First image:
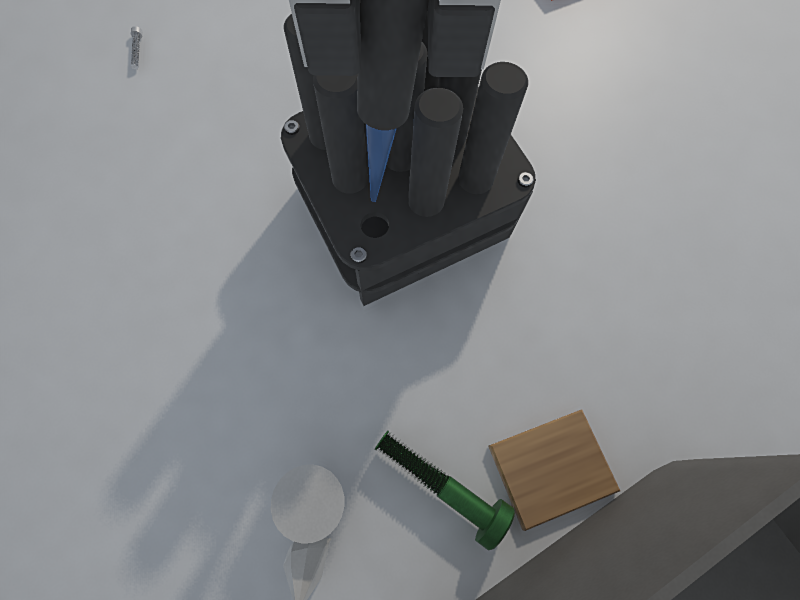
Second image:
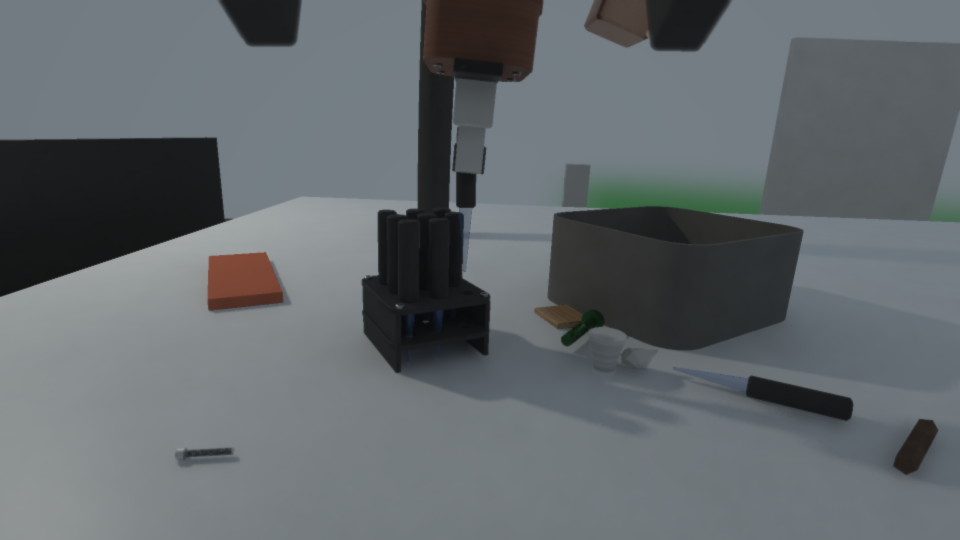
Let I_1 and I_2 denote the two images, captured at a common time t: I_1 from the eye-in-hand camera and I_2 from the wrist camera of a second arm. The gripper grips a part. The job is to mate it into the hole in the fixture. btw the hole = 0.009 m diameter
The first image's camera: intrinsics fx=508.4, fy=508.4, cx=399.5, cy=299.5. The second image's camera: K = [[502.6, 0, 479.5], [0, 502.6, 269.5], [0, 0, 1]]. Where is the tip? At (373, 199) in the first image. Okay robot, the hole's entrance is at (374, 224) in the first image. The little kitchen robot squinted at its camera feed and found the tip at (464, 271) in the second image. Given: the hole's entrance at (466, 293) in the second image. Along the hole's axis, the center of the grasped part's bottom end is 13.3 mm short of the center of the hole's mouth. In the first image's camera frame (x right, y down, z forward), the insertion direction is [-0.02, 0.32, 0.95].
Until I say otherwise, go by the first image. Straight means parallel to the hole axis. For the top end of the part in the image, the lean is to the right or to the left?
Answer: right
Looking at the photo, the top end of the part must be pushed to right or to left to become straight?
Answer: left
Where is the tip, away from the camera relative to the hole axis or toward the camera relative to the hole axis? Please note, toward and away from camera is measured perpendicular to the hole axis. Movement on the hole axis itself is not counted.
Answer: Away
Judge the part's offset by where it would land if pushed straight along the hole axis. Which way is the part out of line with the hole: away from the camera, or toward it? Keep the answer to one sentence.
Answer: It is out of line away from the camera.
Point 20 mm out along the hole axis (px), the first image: (372, 191)
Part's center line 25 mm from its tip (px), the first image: (379, 147)
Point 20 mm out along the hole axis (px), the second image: (467, 260)
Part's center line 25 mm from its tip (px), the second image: (465, 229)
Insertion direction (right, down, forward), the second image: [-0.04, 0.96, 0.26]
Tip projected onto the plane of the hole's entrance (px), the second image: (463, 292)
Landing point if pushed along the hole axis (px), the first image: (374, 221)
